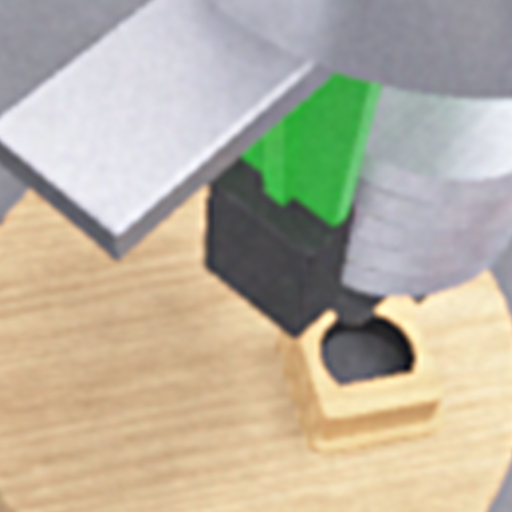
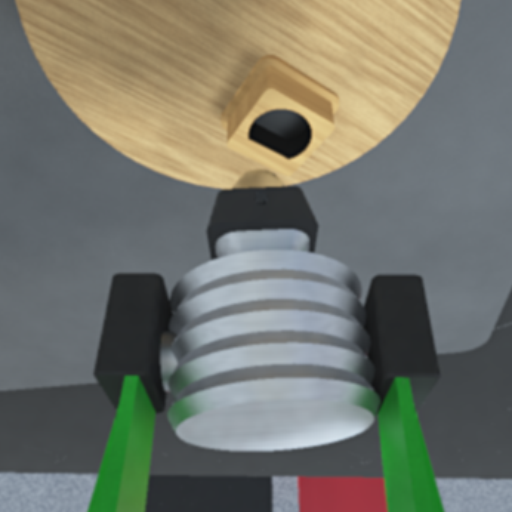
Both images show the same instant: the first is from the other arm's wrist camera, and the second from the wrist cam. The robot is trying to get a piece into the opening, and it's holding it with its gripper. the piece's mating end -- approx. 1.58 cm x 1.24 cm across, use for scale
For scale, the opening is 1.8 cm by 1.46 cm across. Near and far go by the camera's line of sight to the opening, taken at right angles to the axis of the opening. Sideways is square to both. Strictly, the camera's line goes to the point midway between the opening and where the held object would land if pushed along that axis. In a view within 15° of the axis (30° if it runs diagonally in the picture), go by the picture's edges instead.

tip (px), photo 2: (258, 183)
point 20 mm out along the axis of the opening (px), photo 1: (385, 297)
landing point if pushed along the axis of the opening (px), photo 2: (257, 118)
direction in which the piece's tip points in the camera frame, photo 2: [-0.06, -0.90, 0.43]
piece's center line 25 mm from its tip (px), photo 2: (264, 270)
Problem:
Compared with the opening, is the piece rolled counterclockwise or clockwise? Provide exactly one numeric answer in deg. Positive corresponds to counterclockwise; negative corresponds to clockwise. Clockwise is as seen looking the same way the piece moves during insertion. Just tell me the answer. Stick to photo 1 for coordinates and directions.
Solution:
33.5
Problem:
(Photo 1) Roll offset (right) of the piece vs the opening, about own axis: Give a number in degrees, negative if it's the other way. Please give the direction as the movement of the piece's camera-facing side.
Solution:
33.5
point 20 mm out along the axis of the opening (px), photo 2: (282, 189)
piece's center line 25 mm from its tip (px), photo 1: (374, 208)
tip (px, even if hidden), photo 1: (339, 287)
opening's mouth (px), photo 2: (280, 136)
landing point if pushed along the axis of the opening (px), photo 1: (320, 353)
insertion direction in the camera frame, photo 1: [-0.02, 0.62, 0.79]
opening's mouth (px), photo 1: (367, 353)
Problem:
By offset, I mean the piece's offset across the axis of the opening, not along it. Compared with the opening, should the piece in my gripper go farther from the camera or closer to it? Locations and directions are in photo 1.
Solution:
It should go farther from the camera.
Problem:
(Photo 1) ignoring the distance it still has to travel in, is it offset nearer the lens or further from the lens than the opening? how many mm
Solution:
nearer the lens, 3.2 mm
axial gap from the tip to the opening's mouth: 23.7 mm
